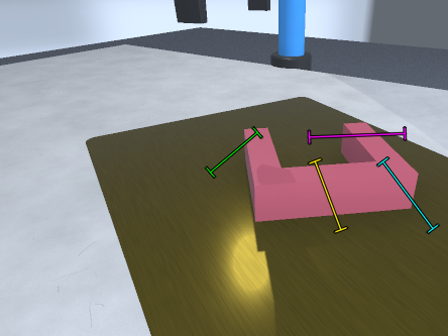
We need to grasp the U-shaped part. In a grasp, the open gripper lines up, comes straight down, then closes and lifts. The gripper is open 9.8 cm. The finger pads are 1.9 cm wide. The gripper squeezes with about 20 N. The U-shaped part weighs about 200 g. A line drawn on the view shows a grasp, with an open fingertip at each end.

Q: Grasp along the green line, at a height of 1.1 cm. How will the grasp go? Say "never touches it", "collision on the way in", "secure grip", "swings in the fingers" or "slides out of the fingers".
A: slides out of the fingers
